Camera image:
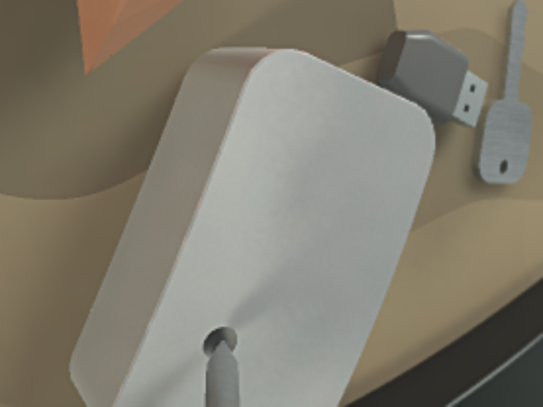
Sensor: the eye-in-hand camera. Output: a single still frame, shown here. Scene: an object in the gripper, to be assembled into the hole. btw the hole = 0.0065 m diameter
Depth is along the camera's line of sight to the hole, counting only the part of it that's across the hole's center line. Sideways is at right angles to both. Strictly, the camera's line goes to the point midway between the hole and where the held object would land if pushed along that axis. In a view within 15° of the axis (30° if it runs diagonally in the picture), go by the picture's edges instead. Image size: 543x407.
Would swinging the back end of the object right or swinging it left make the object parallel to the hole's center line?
right
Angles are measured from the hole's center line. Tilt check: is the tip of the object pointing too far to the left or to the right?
right
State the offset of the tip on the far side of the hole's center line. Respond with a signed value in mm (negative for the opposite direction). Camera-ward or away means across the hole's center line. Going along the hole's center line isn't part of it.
-1.4
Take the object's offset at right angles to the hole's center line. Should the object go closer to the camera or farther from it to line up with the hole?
Farther
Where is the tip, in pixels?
(222, 342)
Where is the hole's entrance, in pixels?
(220, 343)
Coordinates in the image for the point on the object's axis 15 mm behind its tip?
(222, 394)
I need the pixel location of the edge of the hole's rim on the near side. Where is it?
(209, 333)
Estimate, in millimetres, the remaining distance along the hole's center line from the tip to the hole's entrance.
1.9 mm
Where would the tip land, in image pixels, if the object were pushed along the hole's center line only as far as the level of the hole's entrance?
(217, 337)
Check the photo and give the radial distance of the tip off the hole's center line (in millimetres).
1.4 mm
